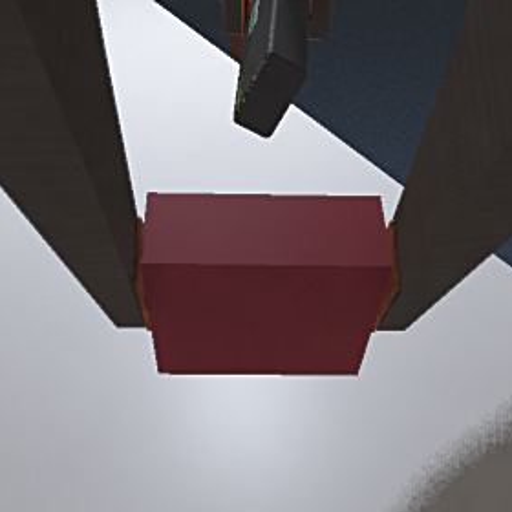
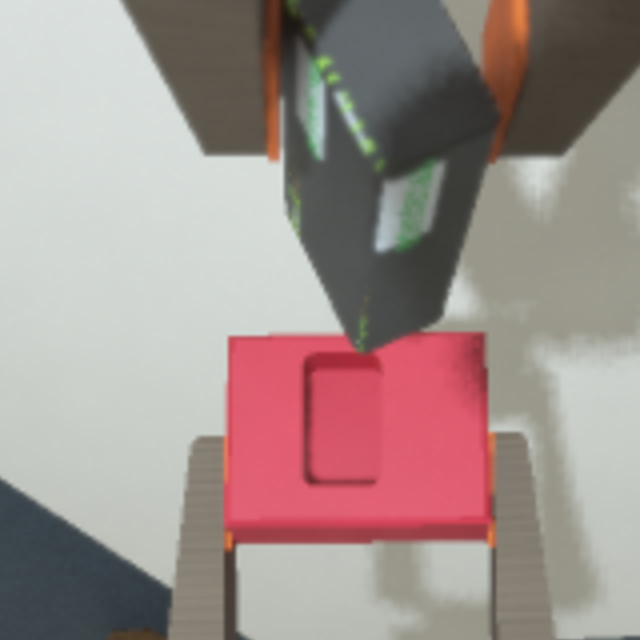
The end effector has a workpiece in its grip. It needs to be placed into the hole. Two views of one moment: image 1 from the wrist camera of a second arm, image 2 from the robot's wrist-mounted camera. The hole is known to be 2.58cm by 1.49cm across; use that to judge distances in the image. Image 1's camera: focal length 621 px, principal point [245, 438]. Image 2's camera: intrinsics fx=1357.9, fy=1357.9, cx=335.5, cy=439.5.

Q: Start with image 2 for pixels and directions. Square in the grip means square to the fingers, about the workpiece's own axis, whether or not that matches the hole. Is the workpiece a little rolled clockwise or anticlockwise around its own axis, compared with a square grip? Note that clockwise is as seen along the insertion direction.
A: Anticlockwise
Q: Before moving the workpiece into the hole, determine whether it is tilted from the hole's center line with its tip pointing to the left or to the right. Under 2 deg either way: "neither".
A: Left
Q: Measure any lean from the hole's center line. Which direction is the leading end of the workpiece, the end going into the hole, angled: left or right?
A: left
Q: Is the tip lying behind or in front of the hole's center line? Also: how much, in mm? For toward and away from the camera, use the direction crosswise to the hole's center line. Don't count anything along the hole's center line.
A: 3 mm behind
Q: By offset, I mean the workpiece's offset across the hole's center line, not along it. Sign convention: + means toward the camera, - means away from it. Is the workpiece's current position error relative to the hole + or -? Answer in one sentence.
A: The error is -.
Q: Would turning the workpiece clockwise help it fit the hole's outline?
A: Yes.
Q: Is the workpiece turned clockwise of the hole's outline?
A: No.
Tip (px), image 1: [268, 98]
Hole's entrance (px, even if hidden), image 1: [248, 260]
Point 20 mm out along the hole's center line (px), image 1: [247, 202]
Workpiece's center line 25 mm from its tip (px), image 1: [272, 52]
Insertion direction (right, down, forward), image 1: [0.01, 0.87, -0.49]
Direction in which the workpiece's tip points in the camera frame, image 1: [-0.07, 0.87, -0.49]
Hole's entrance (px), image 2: [341, 418]
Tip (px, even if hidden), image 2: [363, 261]
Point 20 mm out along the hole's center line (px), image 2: [335, 389]
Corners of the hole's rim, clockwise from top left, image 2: [302, 352], [381, 351], [382, 486], [301, 487]
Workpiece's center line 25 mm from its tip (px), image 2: [372, 183]
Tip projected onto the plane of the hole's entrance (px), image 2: [378, 397]
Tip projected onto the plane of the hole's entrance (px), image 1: [276, 272]
